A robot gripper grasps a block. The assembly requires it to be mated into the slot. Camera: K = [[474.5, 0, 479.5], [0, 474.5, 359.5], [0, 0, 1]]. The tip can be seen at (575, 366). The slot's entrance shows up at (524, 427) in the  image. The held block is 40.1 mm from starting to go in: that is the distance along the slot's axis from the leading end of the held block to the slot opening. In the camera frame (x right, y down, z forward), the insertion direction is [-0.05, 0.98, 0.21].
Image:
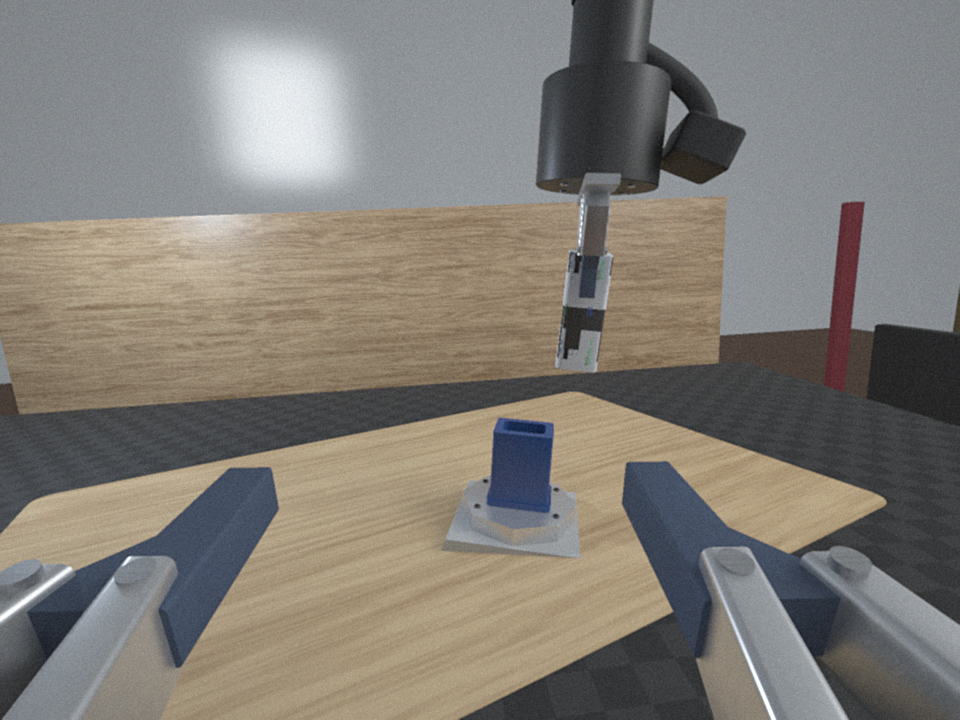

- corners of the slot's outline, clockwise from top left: (505, 420), (546, 424), (545, 434), (501, 430)
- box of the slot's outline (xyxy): [501, 420, 546, 434]
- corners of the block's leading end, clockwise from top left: (556, 361), (593, 365), (595, 373), (556, 368)
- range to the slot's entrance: 33.5 cm
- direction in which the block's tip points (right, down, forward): [-0.06, 0.95, 0.32]
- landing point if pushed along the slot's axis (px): (570, 419)

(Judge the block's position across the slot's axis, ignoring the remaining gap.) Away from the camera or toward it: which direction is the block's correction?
Toward the camera.

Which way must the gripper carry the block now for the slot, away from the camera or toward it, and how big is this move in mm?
Toward the camera, 26.4 mm.

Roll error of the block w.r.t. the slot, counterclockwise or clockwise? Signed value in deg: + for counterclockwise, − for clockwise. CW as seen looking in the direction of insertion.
0

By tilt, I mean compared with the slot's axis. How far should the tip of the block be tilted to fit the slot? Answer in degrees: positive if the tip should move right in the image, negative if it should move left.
+2°

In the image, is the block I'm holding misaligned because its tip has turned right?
No

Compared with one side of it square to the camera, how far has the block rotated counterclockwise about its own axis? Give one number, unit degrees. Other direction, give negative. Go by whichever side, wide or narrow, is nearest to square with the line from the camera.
+4

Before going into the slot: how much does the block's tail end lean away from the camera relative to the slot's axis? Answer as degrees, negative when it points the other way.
-6

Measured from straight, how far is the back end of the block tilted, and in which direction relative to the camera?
6°, toward the camera
